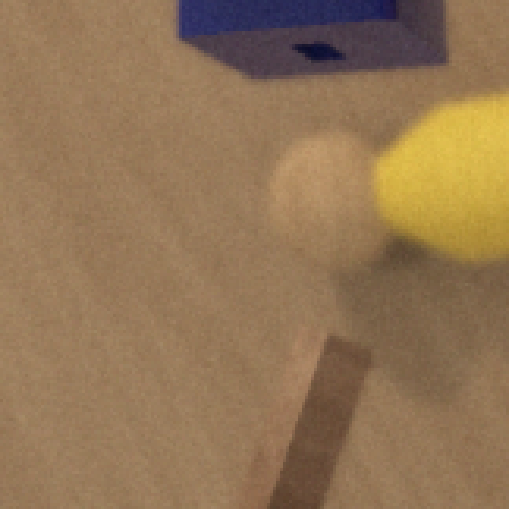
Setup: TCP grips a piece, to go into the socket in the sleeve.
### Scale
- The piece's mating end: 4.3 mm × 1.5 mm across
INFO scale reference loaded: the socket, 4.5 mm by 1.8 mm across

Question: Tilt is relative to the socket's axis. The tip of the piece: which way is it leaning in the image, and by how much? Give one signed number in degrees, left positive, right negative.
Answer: -22.4°
